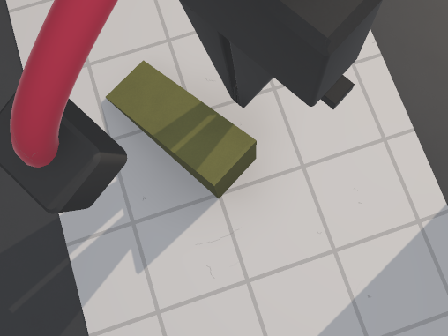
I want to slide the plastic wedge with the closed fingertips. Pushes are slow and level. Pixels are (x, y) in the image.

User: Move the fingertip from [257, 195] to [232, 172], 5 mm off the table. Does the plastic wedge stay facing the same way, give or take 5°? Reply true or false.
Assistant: true
